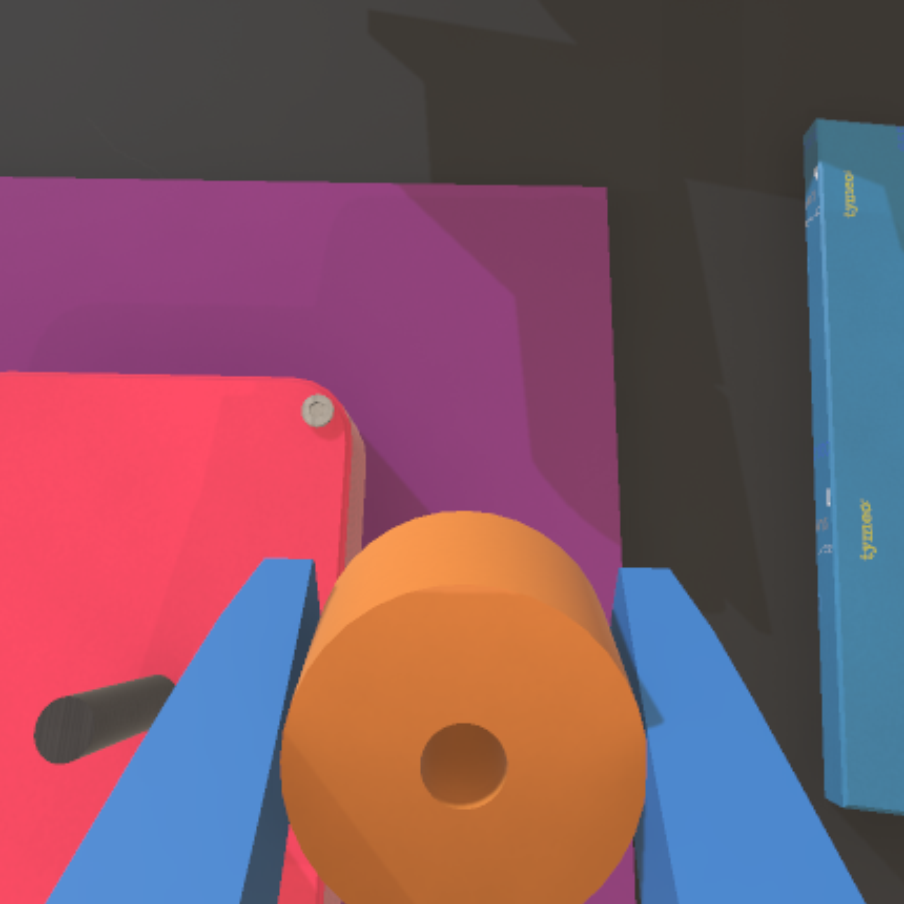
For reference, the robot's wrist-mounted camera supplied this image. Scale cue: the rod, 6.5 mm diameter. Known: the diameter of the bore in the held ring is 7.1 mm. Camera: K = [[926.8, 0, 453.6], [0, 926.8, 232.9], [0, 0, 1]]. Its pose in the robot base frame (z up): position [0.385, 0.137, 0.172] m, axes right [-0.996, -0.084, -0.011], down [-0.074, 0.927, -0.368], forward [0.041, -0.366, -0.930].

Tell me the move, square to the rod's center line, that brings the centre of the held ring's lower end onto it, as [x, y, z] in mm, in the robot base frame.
[42.2, 11.3, 0.0]
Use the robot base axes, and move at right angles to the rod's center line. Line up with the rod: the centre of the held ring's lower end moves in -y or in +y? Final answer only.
+y
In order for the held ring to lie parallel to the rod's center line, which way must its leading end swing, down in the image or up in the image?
Down
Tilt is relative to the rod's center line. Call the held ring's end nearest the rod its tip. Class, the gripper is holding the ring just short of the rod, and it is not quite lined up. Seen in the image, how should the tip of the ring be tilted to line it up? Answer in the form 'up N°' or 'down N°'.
down 23°
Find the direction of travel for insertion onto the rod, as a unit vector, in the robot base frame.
[0.00, 0.00, -1.00]
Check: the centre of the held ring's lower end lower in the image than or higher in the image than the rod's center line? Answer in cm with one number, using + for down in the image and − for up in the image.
-0.77
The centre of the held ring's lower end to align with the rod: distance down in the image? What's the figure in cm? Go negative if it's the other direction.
0.77
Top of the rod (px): (64, 729)
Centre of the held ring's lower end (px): (462, 656)
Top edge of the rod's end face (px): (69, 696)
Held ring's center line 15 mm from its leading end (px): (463, 740)
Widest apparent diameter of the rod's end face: 70 px
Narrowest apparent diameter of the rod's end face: 58 px
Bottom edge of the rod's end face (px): (59, 764)
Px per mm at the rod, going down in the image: 10.5
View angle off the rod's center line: 22°
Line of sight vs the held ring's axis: 26°
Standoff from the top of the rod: 0.89 cm
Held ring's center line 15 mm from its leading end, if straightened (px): (462, 666)
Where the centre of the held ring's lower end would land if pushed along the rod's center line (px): (463, 651)
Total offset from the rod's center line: 4.37 cm
